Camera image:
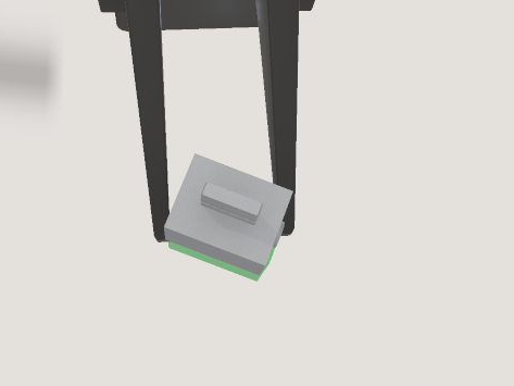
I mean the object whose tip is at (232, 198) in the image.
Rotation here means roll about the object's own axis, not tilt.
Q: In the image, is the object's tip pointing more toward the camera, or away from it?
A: Toward

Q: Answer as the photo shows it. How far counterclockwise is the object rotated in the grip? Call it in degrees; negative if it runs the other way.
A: -24.4
